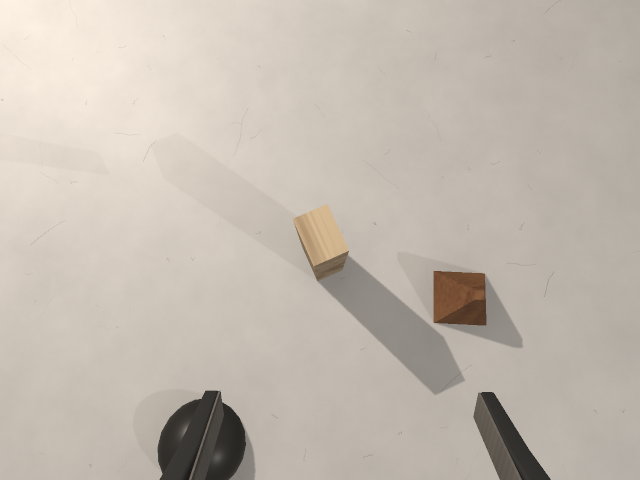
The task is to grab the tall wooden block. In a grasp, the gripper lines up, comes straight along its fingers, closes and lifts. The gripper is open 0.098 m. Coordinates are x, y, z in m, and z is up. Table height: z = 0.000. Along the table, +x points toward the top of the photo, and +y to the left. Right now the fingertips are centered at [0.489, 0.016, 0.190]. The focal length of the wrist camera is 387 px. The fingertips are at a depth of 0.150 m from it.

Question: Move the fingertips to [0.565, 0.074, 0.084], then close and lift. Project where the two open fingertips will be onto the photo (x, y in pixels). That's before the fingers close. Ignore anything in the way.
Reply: [185, 253] and [325, 253]

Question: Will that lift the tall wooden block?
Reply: No.

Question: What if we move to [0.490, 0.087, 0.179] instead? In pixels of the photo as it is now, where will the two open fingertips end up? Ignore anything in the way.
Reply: [61, 394] and [295, 396]

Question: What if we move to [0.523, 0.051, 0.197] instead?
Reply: [134, 312] and [386, 313]

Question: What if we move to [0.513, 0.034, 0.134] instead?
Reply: [219, 333] and [400, 334]

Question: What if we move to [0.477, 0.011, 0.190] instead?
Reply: [236, 434] and [493, 436]
